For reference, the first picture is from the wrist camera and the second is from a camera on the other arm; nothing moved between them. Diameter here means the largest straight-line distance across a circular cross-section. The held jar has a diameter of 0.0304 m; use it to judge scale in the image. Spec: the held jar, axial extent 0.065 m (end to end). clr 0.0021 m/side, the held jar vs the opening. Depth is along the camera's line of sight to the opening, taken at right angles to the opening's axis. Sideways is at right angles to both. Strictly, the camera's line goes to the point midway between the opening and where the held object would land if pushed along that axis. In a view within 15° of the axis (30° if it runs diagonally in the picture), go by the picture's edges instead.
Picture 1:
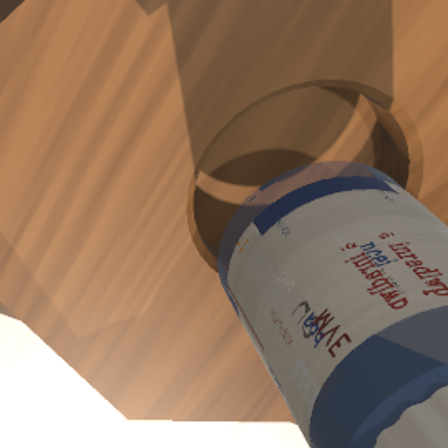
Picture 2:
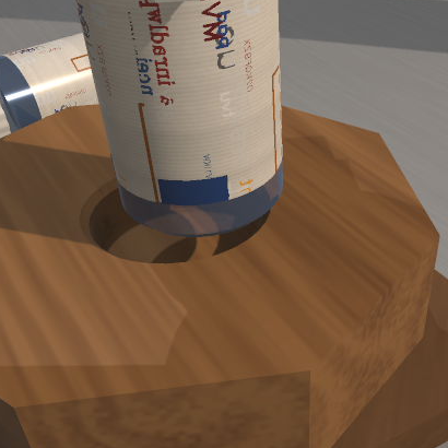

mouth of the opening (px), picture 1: (303, 193)
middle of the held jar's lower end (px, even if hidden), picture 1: (310, 243)
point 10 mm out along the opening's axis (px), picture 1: (330, 219)
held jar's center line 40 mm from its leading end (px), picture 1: (433, 398)
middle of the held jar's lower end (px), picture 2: (203, 195)
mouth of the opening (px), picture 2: (176, 207)
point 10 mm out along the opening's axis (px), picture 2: (169, 161)
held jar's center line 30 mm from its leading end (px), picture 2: (182, 33)
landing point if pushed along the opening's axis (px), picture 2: (205, 215)
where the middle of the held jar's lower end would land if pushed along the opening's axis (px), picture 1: (299, 231)
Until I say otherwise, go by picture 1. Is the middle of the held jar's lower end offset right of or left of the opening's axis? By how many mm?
left, 4.6 mm
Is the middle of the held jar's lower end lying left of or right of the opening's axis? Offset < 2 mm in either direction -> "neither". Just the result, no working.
left
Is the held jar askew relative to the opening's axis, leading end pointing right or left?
right
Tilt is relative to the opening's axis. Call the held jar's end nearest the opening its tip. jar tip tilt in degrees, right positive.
2.1
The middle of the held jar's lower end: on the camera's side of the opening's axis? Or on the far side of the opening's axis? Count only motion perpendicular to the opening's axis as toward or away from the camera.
far side
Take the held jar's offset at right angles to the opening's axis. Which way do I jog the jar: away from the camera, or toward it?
toward
